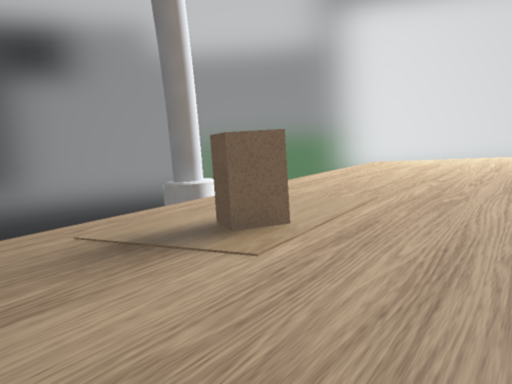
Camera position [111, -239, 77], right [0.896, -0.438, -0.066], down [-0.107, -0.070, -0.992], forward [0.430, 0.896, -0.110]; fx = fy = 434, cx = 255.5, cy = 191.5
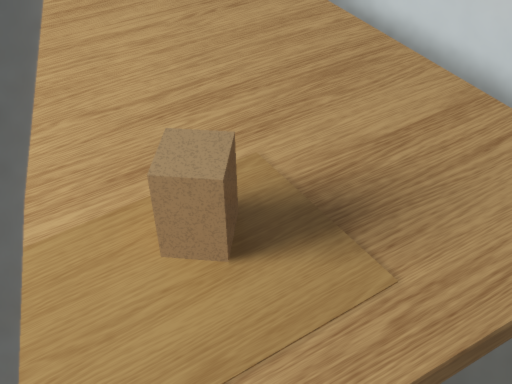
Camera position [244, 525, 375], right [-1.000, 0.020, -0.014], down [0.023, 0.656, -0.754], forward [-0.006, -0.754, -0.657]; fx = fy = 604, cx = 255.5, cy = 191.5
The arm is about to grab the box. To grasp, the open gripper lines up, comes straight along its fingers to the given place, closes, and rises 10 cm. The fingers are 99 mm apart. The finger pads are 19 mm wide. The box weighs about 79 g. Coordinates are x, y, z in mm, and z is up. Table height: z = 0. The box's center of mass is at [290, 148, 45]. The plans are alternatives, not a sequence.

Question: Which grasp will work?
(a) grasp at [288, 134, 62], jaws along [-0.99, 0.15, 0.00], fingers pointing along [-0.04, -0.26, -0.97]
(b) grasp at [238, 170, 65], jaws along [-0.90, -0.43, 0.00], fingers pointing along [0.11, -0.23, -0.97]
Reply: (a)

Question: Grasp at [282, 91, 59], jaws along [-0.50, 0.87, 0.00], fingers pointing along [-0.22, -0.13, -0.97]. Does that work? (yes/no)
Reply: no

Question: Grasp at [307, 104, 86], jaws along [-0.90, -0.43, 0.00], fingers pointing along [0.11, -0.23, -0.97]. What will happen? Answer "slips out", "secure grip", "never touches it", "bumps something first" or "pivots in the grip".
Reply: slips out
